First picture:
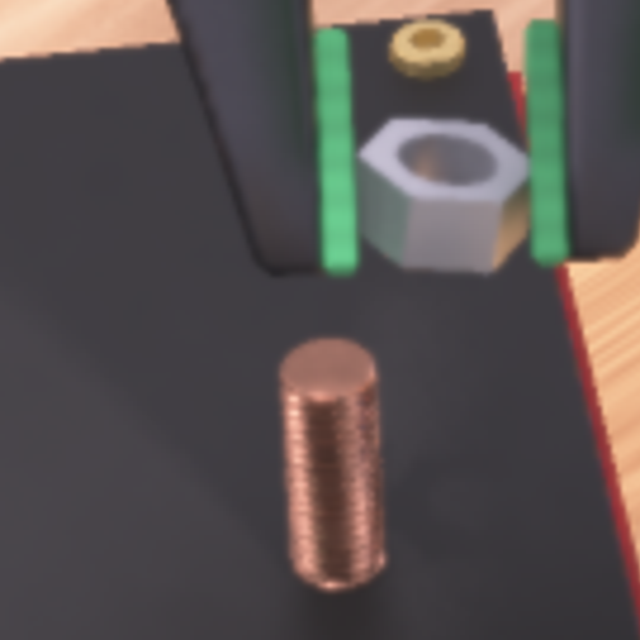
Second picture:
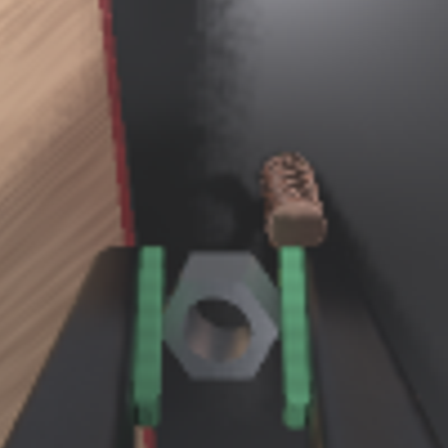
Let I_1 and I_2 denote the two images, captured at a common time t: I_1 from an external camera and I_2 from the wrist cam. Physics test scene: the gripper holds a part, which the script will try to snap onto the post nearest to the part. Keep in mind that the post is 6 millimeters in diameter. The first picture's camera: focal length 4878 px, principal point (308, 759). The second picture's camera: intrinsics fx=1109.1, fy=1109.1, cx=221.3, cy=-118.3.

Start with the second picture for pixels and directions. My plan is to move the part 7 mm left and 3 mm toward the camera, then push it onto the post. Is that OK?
Not yet. That move goes the wrong way. Swing the part's rear end 10 degrees right and 7 degrees toward the camera, pivoting on its leading end. Shift the part 7 mm right and 3 mm toward the camera. Then guide it straight on.

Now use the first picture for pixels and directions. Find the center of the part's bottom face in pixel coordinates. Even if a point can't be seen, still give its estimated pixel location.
(436, 233)

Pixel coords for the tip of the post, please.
(328, 366)

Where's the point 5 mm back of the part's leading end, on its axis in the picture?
(447, 161)

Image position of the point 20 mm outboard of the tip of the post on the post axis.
(313, 98)

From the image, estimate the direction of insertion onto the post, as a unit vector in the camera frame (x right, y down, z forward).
[0.05, 0.73, 0.68]

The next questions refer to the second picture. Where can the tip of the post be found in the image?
(296, 229)

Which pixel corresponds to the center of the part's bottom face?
(226, 298)

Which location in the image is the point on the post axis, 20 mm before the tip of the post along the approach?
(313, 322)

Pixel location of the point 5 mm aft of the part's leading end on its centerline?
(217, 329)

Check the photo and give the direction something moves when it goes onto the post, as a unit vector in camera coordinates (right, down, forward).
[0.00, -0.06, 1.00]

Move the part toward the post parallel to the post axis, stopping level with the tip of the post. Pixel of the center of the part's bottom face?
(226, 268)

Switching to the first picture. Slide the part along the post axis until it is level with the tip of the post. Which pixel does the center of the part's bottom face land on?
(439, 321)

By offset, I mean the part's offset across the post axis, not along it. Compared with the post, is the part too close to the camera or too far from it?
Too far

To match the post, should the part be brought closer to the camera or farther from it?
Closer
